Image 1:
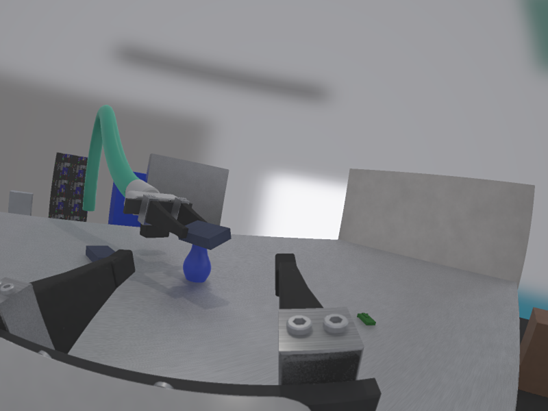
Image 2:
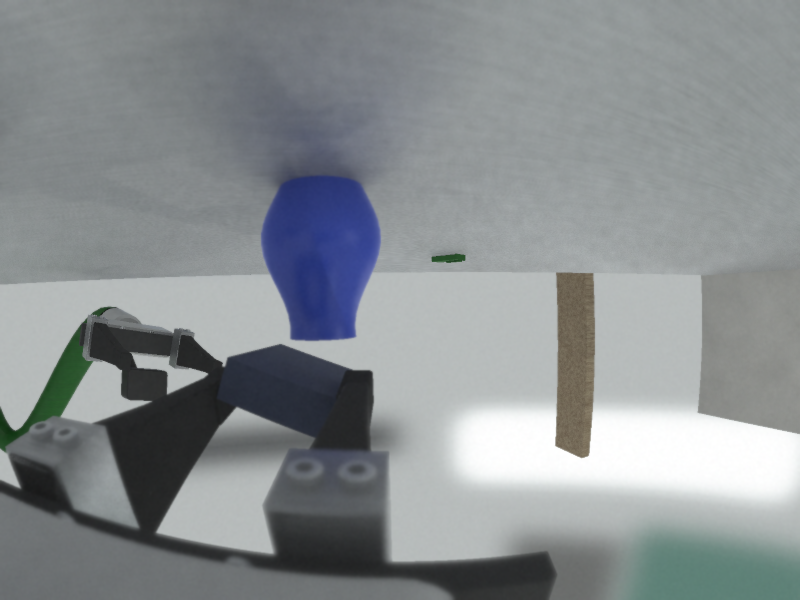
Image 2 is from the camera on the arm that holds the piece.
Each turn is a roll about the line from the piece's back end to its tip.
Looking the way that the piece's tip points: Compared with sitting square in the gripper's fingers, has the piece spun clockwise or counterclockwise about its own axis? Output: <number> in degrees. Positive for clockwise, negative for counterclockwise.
19
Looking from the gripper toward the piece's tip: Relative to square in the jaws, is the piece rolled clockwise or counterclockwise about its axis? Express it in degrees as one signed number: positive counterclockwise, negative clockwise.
-19
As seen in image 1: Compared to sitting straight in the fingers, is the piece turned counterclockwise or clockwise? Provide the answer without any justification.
counterclockwise
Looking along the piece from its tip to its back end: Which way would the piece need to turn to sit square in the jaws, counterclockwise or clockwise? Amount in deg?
19 degrees clockwise
